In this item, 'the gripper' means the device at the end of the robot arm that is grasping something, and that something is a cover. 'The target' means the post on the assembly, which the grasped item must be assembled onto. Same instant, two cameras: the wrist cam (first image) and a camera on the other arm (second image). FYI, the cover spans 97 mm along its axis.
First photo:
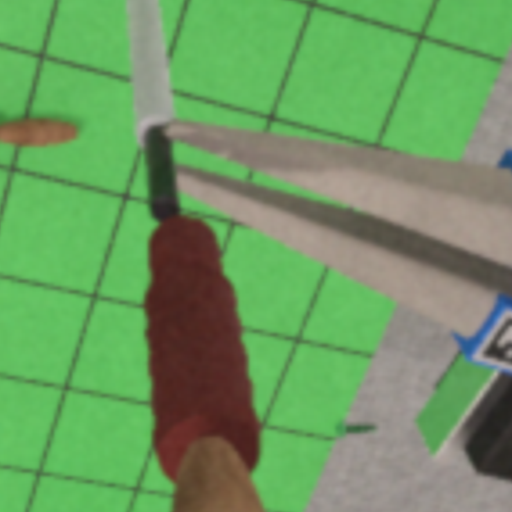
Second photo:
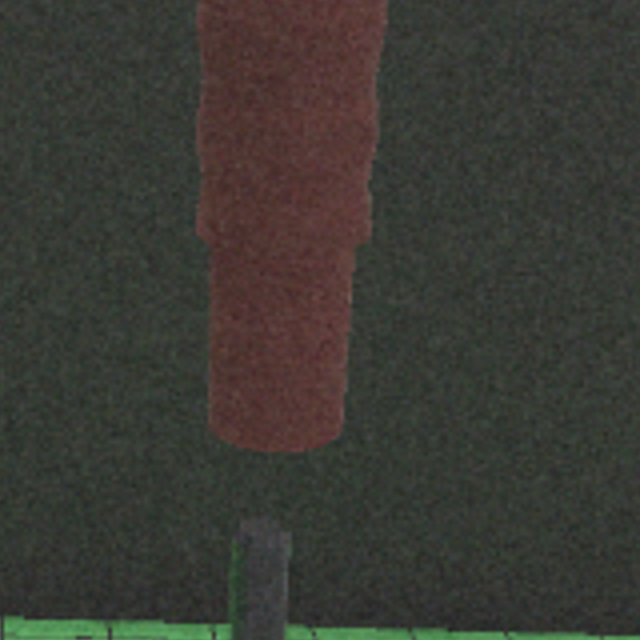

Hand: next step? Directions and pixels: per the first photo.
Shift the cover 2.6 mm left and 0.5 mm to the near side. Then guide it straight on.
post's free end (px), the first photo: (165, 212)
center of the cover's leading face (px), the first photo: (182, 246)
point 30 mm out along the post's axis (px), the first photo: (174, 295)
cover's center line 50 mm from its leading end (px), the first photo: (204, 414)
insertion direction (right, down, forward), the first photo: [-0.06, -0.58, 0.82]
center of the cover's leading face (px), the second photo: (275, 425)
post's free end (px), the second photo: (261, 527)
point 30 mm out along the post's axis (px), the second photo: (270, 246)
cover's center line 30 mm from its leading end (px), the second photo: (287, 109)
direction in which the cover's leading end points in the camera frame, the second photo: [0.01, 0.87, 0.50]
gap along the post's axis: 12.7 mm
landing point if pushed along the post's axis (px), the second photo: (270, 539)
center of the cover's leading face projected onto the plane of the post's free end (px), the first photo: (178, 213)
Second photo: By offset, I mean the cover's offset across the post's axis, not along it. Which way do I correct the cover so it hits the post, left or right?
left
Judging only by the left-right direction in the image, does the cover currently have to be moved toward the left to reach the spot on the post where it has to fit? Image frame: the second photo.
Yes
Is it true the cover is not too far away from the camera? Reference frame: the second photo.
Yes
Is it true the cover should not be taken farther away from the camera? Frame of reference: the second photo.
No
